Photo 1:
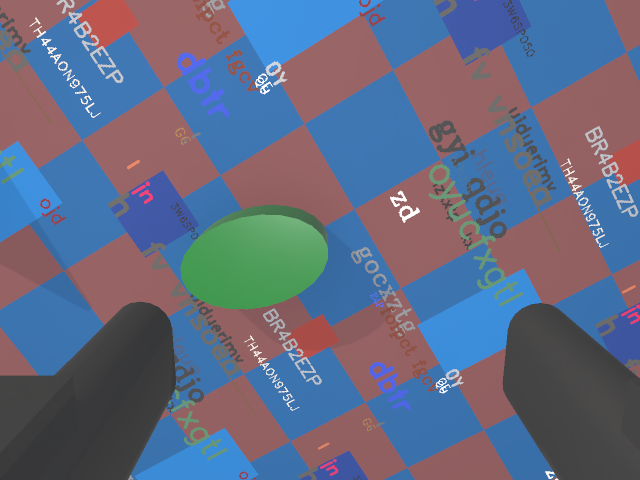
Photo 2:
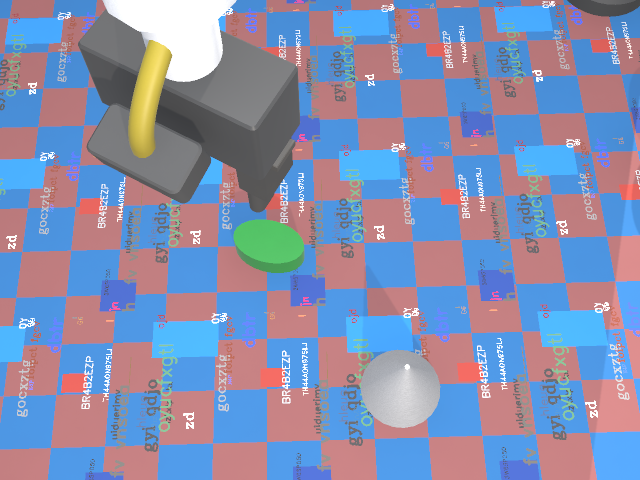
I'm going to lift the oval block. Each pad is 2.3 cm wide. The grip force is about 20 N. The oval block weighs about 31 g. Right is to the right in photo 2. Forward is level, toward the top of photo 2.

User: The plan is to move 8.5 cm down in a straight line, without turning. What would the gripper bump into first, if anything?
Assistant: Nothing
